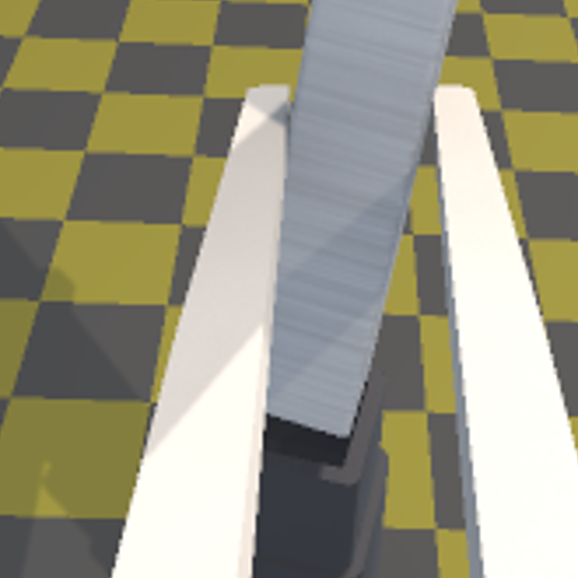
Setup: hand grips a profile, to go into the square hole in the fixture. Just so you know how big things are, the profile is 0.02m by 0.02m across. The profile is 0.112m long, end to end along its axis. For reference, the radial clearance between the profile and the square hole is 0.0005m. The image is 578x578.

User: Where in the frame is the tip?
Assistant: (306, 379)
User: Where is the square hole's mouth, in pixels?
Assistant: (300, 410)
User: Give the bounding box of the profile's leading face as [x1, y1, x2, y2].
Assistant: [234, 325, 372, 438]
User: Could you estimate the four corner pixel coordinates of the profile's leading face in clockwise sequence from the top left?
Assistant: (267, 325), (372, 357), (348, 438), (234, 403)
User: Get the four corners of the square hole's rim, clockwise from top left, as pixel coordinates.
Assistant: (261, 358), (368, 381), (343, 468), (227, 442)
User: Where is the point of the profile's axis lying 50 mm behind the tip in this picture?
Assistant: (356, 144)
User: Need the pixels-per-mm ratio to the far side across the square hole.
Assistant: 4.2
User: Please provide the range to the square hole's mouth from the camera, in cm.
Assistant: 25.7 cm
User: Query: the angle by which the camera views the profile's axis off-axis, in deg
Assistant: 46 degrees
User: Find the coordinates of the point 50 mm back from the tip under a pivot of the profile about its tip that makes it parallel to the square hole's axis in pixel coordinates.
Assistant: (320, 141)
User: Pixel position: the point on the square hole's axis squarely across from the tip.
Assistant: (303, 359)
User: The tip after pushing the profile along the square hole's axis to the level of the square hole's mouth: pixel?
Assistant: (302, 431)
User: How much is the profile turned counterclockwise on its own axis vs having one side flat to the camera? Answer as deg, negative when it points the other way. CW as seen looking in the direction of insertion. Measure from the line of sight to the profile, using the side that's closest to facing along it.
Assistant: -6
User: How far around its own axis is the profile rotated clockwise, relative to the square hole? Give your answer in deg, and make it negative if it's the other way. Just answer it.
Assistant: 0
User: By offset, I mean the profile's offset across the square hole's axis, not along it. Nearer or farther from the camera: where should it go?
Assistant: farther
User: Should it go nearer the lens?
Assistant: No
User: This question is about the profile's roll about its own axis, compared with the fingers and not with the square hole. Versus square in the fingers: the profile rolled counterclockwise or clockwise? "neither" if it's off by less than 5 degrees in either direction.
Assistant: Clockwise
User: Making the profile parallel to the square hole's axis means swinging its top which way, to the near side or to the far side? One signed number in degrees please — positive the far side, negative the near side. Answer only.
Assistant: 0
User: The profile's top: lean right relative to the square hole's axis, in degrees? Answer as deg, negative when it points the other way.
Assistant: 7
